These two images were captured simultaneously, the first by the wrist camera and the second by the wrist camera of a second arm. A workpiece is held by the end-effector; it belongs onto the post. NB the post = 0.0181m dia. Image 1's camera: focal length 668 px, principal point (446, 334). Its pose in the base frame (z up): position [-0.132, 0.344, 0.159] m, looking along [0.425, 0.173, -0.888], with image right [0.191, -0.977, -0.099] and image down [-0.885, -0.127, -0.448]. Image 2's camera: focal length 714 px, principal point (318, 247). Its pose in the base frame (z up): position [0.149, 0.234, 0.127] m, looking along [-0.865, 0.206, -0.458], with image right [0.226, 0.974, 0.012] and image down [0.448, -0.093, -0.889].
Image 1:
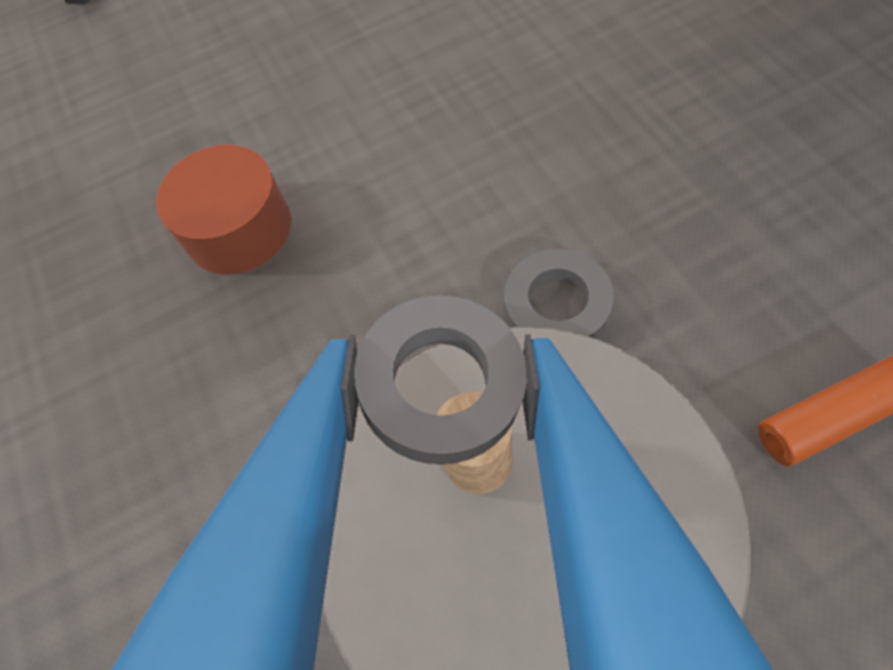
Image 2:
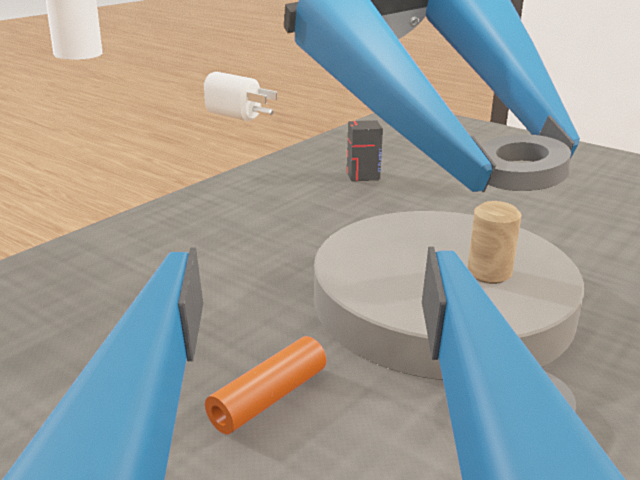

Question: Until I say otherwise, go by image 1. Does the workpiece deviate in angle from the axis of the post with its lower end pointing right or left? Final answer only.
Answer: Left
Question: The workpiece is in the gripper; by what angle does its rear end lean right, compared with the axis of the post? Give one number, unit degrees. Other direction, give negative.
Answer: 7
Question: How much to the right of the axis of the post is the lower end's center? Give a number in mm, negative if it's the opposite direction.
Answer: -4.6
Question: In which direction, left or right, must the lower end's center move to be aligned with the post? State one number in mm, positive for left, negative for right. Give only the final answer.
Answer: -4.6
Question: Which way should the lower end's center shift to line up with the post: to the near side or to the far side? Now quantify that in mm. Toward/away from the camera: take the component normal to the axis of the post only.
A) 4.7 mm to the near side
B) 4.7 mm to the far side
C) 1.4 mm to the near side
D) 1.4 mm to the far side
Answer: A
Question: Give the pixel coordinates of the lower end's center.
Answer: (439, 384)
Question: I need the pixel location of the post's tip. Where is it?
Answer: (471, 425)
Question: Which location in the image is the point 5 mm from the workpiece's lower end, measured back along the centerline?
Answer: (440, 375)
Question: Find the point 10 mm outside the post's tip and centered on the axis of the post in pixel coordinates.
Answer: (468, 410)
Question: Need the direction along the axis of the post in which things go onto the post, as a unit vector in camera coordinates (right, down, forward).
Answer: [0.10, 0.45, 0.89]
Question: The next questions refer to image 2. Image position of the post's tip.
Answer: (498, 208)
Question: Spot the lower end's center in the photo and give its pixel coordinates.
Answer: (521, 171)
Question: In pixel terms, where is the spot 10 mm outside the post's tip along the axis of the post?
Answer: (501, 184)
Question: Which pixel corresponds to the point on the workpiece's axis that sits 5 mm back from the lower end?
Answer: (521, 159)
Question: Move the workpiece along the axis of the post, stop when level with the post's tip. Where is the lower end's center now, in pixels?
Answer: (515, 209)
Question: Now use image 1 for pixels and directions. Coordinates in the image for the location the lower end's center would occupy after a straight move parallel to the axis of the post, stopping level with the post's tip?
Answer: (447, 411)
